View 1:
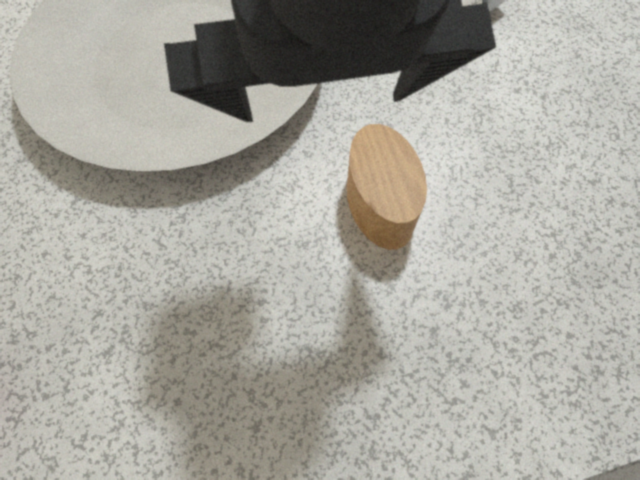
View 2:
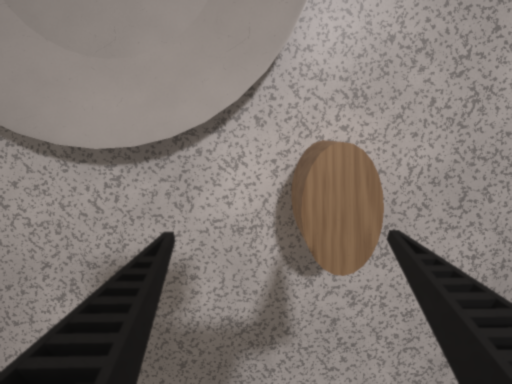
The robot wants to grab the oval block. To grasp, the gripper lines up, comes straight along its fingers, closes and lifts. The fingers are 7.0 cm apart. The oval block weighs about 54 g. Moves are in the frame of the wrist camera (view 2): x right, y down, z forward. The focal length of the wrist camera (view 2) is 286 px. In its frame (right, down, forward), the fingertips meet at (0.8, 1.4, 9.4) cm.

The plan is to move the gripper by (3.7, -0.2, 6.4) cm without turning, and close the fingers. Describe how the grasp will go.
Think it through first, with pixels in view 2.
Open fingertips: (274, 214) and (400, 213)
Their height above the table: 2.8 cm
Way in: clear.
The fingers overlap it by 1.1 cm from their tips.
Width at the pads: 4.2 cm
Once gripped, the pads press on it about 5° from head-on.
Weight: about 54 g
Center of mass: (332, 203)
The pads can hold that.
Answer: It's held firmly, and lifts cleanly.
